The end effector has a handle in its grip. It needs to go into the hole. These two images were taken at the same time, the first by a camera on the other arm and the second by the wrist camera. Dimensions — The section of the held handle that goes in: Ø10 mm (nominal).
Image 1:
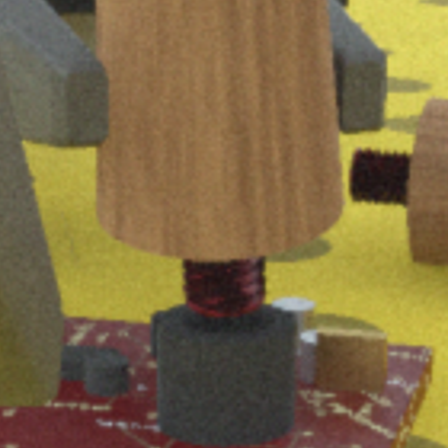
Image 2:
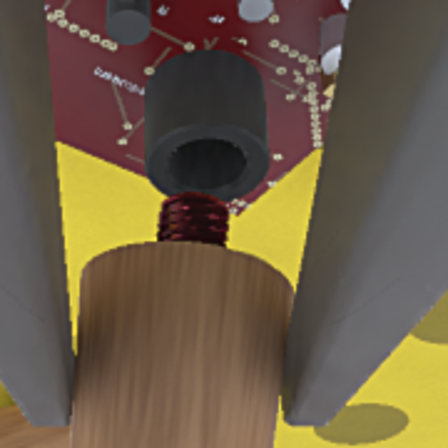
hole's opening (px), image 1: [226, 318]
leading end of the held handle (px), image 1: [225, 298]
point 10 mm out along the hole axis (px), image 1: [227, 239]
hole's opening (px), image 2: [207, 168]
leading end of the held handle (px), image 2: [195, 208]
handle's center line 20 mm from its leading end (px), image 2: [181, 343]
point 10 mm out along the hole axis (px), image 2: [209, 227]
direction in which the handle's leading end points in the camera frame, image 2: [0.11, -0.94, 0.33]
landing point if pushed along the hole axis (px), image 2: [194, 186]
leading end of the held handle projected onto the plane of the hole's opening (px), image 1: [224, 329]
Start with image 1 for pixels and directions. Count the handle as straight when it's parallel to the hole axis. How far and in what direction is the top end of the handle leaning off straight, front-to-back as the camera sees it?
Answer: 11° toward the camera
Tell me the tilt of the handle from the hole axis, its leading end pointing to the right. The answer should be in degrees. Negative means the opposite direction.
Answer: 3
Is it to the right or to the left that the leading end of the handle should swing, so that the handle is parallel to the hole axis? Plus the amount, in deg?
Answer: 3° left
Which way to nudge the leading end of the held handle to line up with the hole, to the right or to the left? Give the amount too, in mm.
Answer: 0.2 mm right
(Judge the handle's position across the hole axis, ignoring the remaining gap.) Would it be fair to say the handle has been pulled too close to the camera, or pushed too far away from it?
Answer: pulled
